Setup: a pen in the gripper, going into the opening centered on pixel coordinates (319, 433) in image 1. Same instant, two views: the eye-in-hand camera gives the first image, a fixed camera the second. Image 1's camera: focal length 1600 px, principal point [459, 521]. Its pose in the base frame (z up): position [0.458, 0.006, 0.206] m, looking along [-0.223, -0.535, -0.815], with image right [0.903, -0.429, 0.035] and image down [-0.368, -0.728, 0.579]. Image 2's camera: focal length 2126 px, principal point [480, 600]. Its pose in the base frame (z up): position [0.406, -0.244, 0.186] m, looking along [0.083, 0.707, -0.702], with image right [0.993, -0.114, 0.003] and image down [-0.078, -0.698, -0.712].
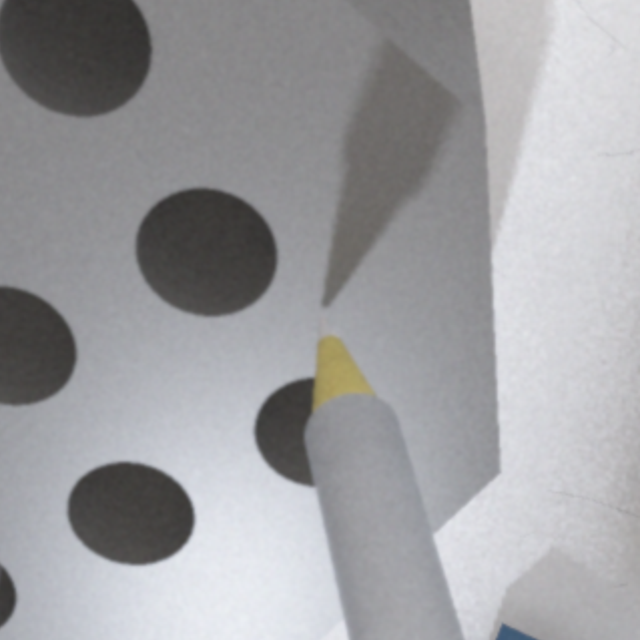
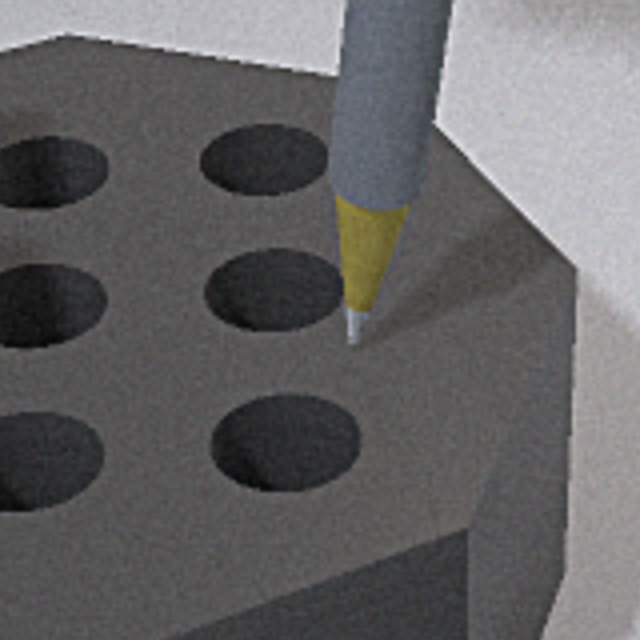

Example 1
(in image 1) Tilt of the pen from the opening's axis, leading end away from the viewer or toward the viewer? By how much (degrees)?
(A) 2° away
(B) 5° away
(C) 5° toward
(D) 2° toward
D
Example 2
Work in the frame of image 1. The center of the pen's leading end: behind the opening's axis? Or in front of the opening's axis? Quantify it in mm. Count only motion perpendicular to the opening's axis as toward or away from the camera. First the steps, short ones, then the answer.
Image 1: leading end at [323, 320], opening at [319, 433]
Image 2: leading end at [354, 341], opening at [286, 442]
Let g be the gap along the axis, d the offset away from image 1's camera, and s the offset to the right in image 1
s ≈ -0.5 mm
In image 1 it looks -12.5 mm out along the axis: 0.53 g + 0.85 d = -12.5
In image 2 it looks 10.0 mm out along the axis: 0.76 g - 0.55 d - 0.34 s = 10.0
Solving: g = 1.6 mm, d = -15.7 mm
Answer: 15.7 mm in front
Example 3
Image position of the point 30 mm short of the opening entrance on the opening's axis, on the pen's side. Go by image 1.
[309, 590]
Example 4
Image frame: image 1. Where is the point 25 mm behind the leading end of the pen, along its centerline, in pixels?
[356, 450]
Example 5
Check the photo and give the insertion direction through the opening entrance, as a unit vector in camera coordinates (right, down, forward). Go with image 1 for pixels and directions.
[-0.03, -0.58, 0.81]
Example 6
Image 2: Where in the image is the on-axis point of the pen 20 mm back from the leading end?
[373, 193]
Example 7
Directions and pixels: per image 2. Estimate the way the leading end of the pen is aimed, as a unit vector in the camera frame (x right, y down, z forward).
[-0.14, 0.63, 0.76]
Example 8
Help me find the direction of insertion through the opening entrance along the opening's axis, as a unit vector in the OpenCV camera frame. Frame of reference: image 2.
[0.00, 0.71, 0.70]
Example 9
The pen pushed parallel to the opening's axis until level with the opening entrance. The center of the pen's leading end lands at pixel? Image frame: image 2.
[354, 353]
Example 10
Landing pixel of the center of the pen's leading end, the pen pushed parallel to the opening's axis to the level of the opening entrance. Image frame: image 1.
[323, 314]
